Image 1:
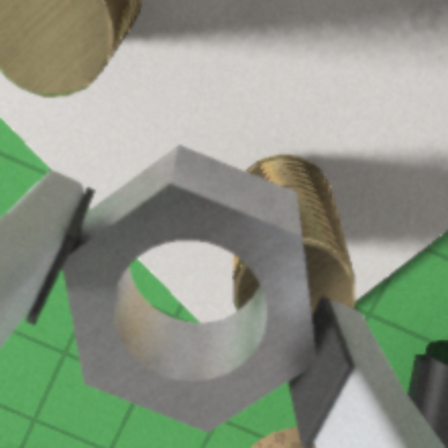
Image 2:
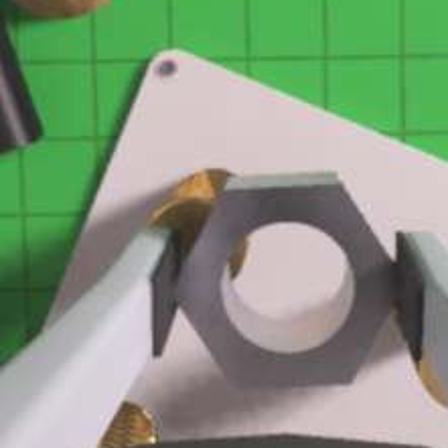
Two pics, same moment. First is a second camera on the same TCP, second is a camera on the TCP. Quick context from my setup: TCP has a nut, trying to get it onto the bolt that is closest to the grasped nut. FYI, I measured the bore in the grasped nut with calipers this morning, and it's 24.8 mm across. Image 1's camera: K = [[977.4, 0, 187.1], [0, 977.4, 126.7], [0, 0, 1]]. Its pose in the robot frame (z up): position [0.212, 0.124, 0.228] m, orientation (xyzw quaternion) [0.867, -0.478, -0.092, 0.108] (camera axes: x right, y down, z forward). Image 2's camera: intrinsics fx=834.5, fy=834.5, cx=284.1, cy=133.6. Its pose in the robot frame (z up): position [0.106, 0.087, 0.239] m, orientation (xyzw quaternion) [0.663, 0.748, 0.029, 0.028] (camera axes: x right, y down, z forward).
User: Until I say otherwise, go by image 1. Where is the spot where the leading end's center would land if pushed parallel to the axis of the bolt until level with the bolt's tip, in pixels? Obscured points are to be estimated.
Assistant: x=198, y=245
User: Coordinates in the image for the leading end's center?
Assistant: x=196, y=260
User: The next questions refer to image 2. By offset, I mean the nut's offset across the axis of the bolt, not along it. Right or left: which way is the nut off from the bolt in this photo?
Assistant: It's off to the right.
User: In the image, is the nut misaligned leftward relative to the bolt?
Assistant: No
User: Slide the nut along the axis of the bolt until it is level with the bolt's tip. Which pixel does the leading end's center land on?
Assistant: x=287, y=255
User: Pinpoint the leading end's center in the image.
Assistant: x=287, y=263
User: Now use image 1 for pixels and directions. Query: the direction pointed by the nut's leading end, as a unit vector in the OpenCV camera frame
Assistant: [0.06, -0.28, 0.96]
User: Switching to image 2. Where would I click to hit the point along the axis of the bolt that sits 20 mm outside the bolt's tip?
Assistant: x=181, y=271
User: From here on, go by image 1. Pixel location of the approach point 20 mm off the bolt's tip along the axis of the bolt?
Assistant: x=300, y=348
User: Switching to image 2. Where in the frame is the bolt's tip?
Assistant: x=192, y=249
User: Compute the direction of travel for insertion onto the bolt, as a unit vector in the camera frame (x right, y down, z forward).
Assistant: [0.00, -0.08, 1.00]
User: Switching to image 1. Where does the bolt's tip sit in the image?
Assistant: x=294, y=296
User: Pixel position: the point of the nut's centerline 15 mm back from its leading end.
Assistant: x=191, y=297
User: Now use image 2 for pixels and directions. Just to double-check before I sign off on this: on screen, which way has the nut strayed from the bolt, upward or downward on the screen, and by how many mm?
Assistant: Downward, 1 mm
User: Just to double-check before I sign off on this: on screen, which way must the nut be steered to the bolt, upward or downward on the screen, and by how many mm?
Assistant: Upward, 1 mm
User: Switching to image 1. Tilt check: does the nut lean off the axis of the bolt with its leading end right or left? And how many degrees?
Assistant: 0°
